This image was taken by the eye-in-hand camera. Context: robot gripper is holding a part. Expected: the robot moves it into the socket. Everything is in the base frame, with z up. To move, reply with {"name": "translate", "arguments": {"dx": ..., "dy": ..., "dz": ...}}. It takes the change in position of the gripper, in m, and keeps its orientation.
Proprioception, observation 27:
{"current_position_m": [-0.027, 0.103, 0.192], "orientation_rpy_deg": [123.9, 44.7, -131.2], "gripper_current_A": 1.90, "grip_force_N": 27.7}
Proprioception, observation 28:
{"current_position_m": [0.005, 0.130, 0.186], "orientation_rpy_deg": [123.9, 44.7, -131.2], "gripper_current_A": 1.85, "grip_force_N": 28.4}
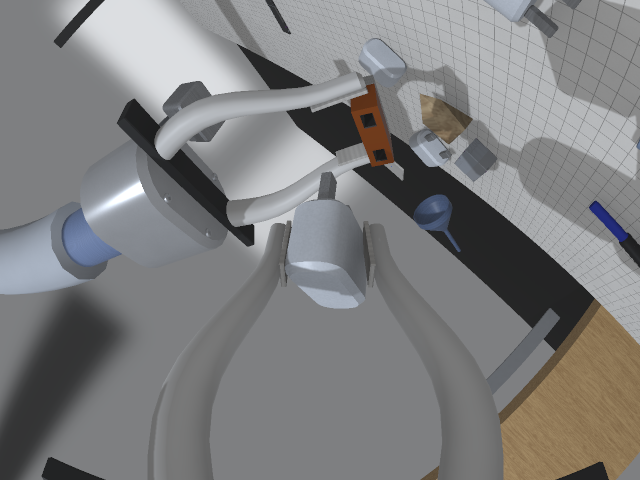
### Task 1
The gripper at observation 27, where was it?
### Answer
[-0.027, 0.103, 0.192]

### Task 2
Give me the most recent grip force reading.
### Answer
28.4 N

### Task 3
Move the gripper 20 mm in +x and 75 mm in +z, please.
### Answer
{"name": "translate", "arguments": {"dx": 0.020, "dy": 0.000, "dz": 0.075}}
